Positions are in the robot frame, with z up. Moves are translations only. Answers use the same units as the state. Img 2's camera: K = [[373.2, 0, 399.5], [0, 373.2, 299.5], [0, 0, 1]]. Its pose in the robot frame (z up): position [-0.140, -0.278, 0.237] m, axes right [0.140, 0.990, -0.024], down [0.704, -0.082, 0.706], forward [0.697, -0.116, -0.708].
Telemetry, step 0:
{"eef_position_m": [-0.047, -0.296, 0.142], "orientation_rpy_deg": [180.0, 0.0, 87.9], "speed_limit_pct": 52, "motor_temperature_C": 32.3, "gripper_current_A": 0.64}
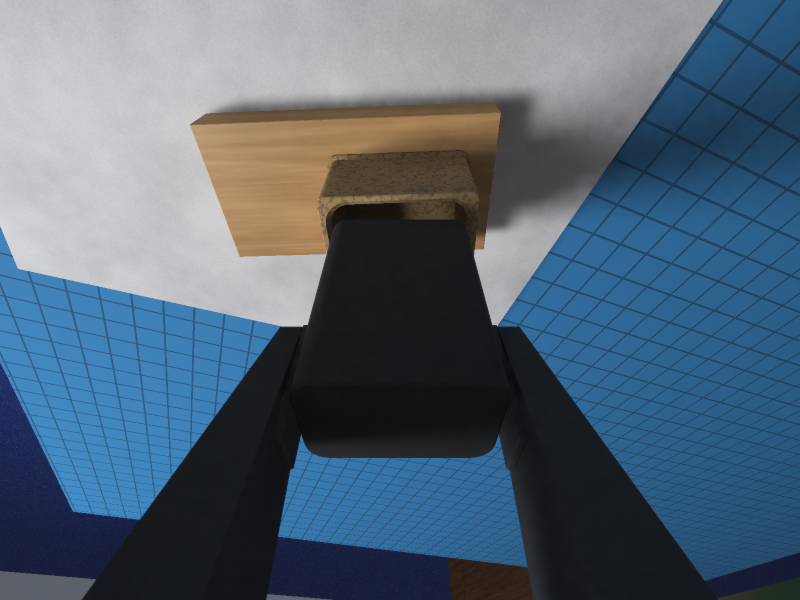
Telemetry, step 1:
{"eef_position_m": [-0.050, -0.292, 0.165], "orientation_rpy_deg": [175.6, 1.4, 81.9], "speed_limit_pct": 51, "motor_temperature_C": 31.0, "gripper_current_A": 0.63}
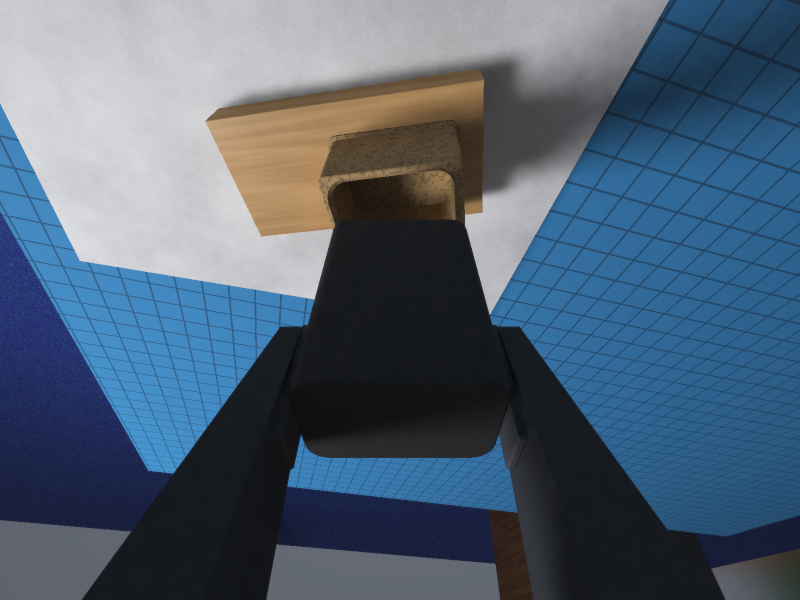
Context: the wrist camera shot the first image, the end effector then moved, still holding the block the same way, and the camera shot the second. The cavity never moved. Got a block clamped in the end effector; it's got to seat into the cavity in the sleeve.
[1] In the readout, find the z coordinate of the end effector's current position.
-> 0.165

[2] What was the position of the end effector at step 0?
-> [-0.047, -0.296, 0.142]
